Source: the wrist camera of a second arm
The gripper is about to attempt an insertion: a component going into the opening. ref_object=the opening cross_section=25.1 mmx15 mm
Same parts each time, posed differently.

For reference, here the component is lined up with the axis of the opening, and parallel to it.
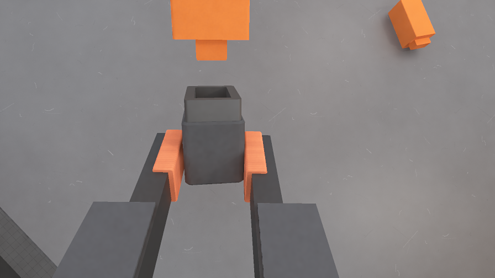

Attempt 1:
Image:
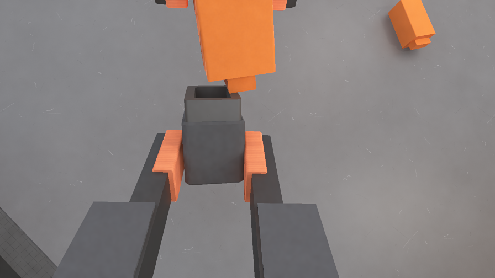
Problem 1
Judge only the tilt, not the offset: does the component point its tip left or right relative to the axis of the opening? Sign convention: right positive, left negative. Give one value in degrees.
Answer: +6
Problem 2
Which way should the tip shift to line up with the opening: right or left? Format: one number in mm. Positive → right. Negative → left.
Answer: -12
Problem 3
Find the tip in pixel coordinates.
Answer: x=238, y=84
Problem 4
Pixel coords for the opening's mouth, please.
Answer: x=211, y=91
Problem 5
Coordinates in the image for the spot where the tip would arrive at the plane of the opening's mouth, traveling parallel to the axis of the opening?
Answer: x=238, y=89

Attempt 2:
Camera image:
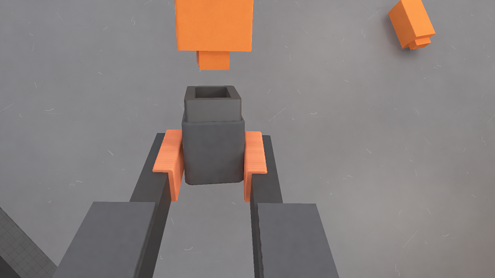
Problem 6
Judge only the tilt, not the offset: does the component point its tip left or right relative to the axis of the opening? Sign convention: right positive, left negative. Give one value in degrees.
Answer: -1
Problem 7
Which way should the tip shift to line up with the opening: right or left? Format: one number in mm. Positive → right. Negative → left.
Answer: 0
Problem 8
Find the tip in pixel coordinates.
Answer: x=211, y=66
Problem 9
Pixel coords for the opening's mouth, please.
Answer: x=211, y=91
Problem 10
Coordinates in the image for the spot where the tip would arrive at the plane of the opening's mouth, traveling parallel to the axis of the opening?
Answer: x=212, y=91

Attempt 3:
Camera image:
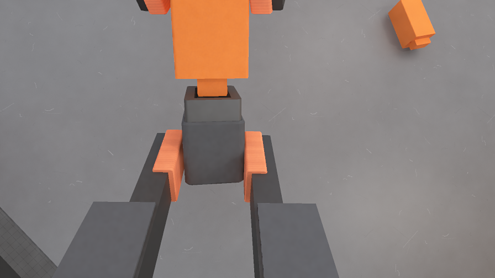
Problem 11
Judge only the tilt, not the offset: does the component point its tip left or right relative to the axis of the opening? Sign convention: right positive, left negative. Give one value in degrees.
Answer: 0
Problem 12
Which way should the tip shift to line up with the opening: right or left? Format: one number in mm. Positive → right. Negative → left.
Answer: 0
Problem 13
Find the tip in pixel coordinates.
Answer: x=211, y=91
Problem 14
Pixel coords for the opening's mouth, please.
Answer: x=211, y=91
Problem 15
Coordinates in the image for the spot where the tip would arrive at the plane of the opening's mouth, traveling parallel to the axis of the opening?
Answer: x=211, y=91

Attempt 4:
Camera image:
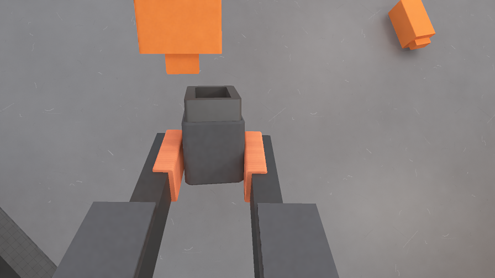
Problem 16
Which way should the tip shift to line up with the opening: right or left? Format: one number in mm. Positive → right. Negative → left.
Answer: +11
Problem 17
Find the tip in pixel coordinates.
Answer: x=183, y=69
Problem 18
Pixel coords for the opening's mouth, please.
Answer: x=211, y=91
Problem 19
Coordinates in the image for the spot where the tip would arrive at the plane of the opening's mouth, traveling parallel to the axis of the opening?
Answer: x=185, y=95

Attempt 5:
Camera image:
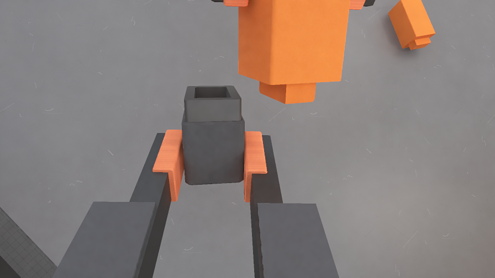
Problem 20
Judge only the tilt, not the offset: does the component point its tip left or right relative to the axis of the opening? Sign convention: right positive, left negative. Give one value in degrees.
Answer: 0
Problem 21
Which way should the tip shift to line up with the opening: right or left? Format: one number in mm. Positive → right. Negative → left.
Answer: -30
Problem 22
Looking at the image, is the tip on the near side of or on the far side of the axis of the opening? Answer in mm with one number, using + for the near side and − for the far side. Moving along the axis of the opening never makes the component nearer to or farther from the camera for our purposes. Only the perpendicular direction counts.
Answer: +17
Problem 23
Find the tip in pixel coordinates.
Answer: x=284, y=97
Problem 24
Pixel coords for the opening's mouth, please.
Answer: x=211, y=91
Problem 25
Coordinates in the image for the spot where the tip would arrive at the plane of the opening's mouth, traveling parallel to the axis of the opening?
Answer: x=284, y=101
